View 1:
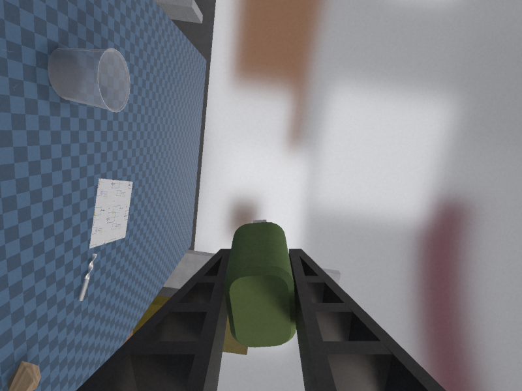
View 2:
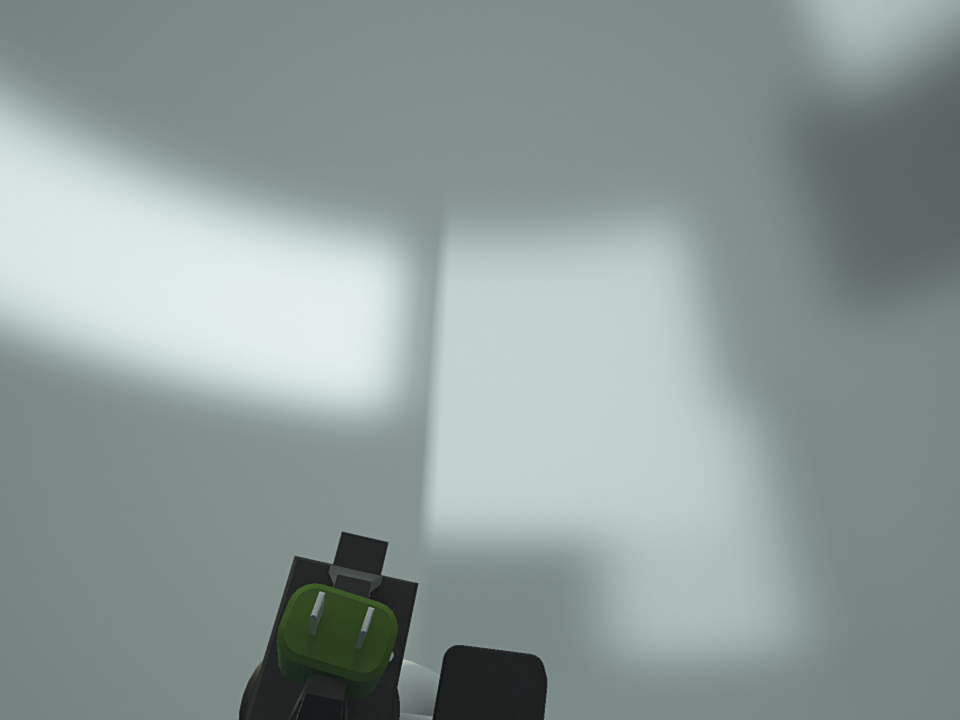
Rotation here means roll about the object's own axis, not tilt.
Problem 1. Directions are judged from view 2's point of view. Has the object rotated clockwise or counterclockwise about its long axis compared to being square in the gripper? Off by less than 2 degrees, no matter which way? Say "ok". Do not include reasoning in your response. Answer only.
Clockwise
